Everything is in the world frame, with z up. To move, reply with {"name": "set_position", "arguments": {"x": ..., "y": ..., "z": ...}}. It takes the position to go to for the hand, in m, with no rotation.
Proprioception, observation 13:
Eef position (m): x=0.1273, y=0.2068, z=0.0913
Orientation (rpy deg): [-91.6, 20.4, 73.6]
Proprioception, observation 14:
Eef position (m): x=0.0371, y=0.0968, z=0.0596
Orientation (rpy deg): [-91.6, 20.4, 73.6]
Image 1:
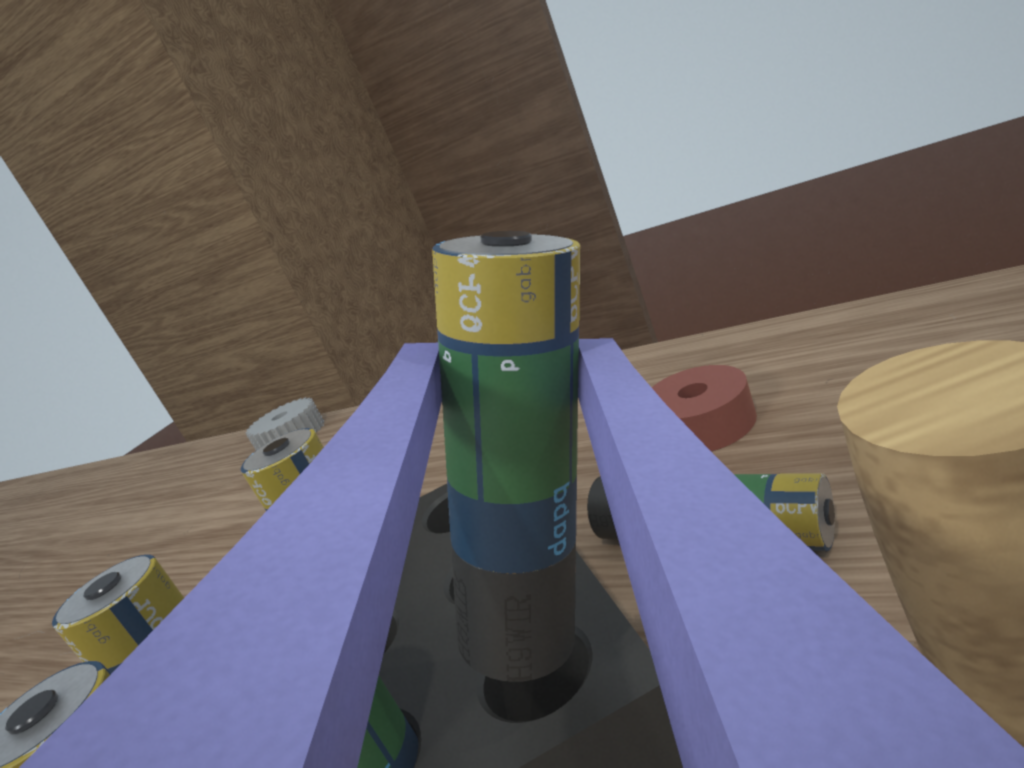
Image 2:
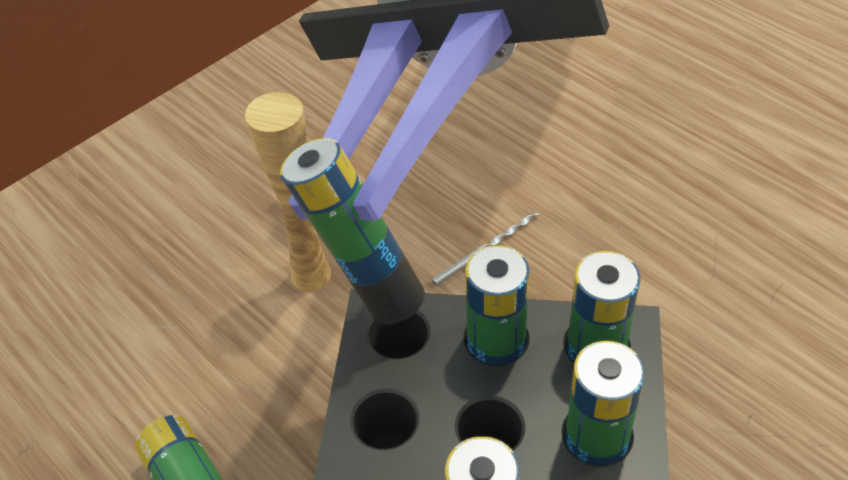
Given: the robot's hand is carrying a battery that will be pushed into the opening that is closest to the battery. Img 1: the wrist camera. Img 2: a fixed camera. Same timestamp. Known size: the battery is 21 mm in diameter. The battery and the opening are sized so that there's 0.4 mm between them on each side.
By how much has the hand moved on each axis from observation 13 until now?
x=-0.0902, y=-0.1100, z=-0.0317

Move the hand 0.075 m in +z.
{"name": "set_position", "arguments": {"x": 0.0371, "y": 0.0968, "z": 0.1346}}

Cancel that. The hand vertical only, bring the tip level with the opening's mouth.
{"name": "set_position", "arguments": {"x": 0.0371, "y": 0.0968, "z": 0.0476}}
